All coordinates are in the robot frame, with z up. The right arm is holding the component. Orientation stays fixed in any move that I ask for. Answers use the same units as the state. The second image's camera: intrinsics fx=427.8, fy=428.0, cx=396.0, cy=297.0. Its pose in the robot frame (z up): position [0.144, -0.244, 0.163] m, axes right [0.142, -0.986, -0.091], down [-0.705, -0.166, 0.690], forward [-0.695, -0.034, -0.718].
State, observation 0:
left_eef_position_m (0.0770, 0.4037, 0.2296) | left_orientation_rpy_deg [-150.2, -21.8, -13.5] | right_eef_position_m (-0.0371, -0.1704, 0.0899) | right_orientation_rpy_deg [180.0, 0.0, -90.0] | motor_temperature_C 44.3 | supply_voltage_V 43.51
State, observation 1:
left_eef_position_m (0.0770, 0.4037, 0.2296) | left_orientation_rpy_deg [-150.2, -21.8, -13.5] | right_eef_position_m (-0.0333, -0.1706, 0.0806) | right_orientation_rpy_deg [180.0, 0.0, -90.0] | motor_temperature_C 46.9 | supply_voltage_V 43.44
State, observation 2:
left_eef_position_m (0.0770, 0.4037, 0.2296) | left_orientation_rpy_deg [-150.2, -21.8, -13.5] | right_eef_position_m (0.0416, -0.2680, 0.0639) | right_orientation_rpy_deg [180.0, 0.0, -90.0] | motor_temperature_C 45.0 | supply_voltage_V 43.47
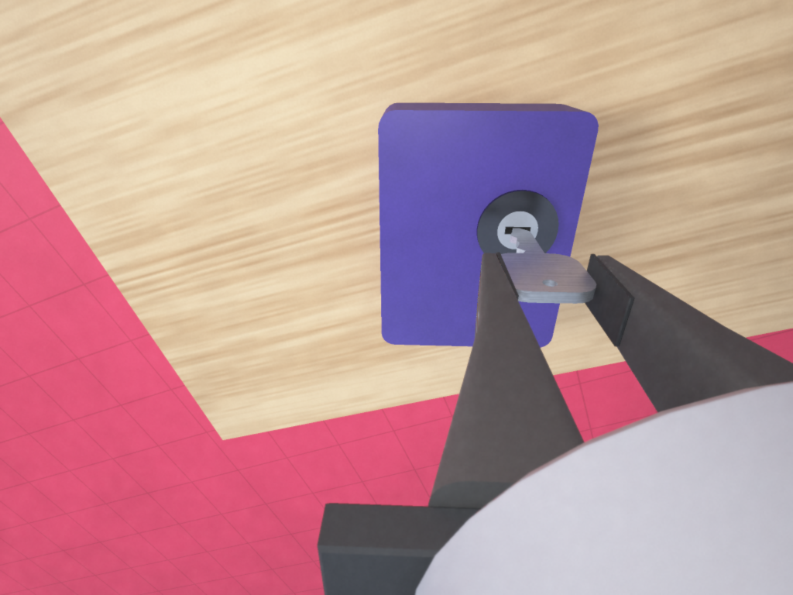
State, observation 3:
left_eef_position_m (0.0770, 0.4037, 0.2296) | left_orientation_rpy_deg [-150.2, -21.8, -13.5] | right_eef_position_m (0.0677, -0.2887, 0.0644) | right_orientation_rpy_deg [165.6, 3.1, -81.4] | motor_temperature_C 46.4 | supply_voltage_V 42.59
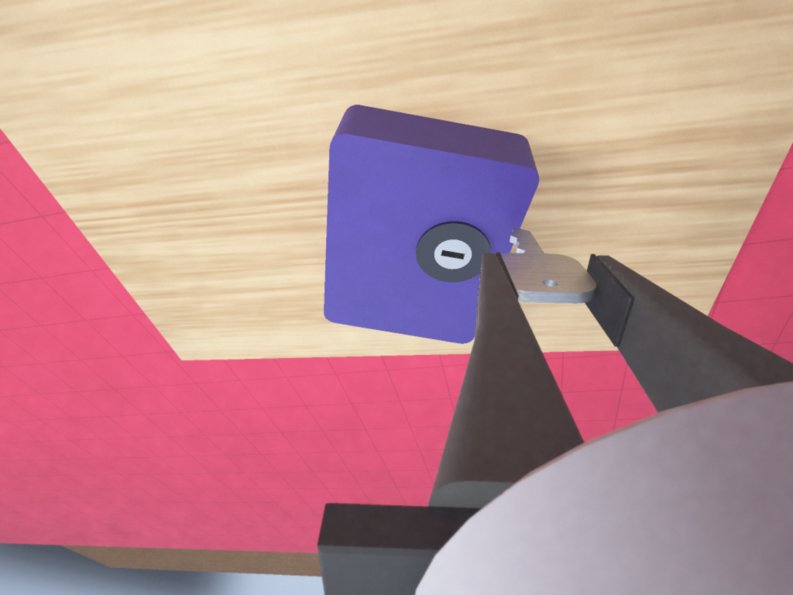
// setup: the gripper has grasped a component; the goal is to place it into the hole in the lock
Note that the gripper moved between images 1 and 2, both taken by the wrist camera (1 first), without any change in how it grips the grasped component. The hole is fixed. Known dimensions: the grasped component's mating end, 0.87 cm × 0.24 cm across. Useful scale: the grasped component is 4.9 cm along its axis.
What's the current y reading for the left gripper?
0.4037
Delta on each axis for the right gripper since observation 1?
(0.1010, -0.1181, -0.0162)
